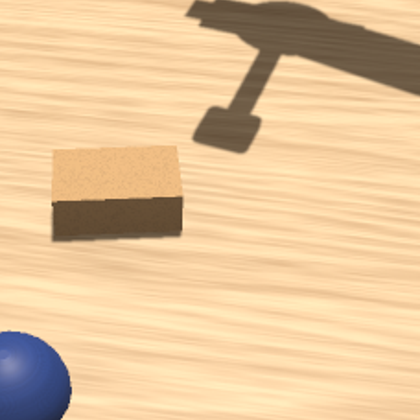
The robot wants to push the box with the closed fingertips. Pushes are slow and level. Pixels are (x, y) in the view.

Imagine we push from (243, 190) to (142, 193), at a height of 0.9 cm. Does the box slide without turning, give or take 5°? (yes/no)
yes
